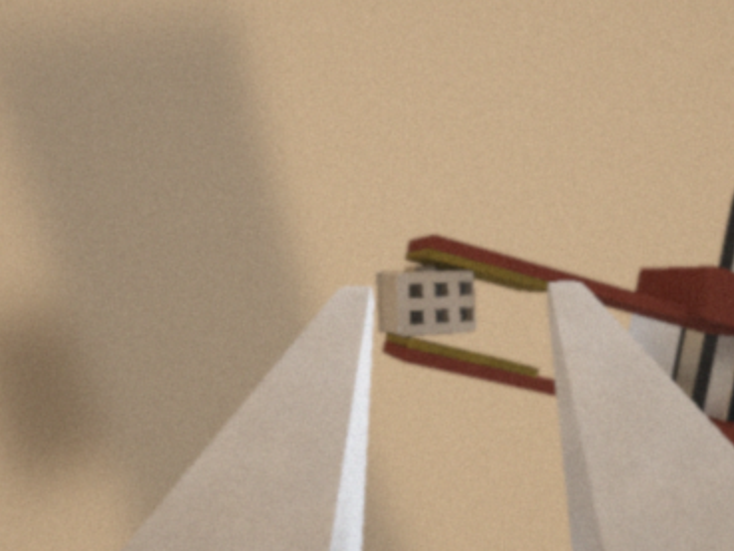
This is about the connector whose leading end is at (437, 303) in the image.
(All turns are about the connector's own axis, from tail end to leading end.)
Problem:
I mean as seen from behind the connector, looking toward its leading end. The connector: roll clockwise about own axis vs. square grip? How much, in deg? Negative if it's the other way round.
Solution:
17
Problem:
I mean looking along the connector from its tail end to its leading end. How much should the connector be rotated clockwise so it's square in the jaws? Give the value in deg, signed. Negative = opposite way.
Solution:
-17
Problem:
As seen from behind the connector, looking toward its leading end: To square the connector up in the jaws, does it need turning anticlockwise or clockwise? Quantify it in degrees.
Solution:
Anticlockwise, 17°
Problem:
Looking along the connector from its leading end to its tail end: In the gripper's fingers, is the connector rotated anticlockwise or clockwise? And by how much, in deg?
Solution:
Anticlockwise, 17°
